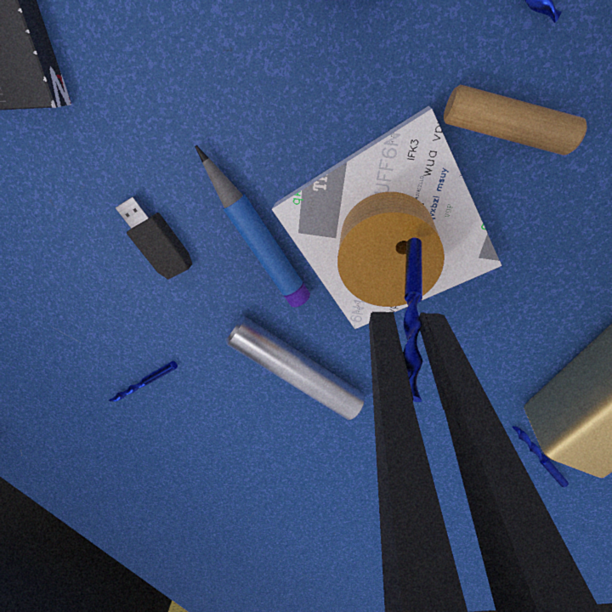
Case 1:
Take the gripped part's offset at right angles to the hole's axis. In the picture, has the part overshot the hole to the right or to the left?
It has overshot to the right.
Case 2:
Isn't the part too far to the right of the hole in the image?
Yes
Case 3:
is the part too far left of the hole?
no
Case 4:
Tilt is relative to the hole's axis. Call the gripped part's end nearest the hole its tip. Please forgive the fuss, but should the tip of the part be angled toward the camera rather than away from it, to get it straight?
No
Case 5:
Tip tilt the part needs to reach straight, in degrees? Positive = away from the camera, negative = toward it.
+11°
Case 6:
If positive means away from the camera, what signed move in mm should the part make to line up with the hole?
+4 mm
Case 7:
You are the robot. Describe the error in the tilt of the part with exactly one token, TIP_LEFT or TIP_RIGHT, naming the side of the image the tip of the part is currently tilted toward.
TIP_RIGHT
